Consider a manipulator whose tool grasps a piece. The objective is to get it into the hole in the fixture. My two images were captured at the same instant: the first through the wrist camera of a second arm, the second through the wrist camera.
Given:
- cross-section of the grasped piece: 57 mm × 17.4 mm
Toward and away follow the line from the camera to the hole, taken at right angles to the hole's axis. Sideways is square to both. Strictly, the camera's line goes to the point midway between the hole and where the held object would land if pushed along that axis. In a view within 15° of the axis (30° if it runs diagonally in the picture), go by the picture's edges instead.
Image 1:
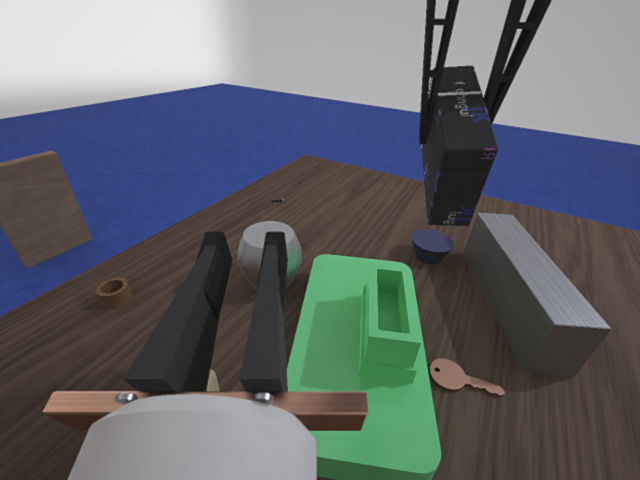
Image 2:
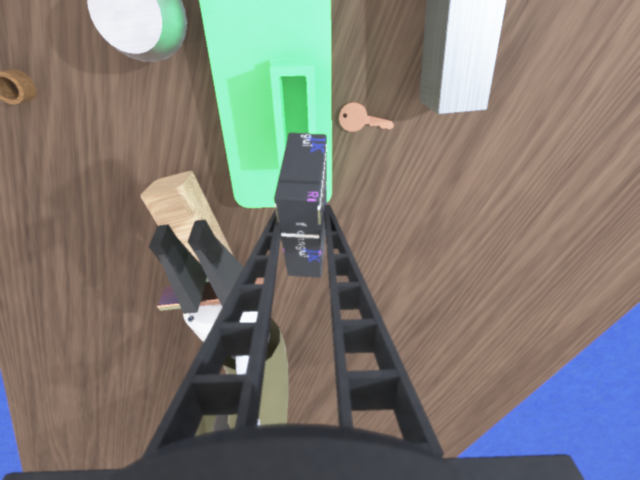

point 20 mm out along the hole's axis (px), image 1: (396, 273)
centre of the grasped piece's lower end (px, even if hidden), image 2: (310, 180)
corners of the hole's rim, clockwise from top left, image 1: (376, 268), (402, 271), (410, 334), (378, 329)
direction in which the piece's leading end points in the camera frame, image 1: [0.12, 0.60, 0.79]
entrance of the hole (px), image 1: (391, 297)
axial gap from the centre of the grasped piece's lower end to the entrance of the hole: 87 mm
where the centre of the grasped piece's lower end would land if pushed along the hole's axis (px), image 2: (310, 133)

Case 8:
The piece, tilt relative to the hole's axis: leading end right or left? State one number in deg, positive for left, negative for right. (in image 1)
-2

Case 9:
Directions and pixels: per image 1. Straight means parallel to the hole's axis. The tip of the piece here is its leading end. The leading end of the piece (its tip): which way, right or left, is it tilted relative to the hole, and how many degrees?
Right, 2°
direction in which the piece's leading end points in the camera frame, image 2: [0.08, -0.80, 0.59]
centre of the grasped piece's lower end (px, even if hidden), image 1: (442, 180)
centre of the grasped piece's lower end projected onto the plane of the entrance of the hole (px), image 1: (408, 309)

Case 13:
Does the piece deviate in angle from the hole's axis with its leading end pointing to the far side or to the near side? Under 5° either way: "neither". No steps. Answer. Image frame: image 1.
far side

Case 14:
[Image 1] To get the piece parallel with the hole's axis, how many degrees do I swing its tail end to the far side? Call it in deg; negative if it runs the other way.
21
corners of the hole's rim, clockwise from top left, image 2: (278, 76), (306, 75), (309, 160), (285, 160)
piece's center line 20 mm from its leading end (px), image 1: (450, 146)
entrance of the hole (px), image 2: (295, 120)
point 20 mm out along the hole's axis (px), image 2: (294, 128)

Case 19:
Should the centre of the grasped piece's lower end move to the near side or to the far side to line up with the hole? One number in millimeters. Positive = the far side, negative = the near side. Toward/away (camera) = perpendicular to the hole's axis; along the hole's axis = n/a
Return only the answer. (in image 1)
6

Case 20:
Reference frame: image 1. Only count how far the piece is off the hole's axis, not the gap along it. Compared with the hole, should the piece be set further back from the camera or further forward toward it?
Further back
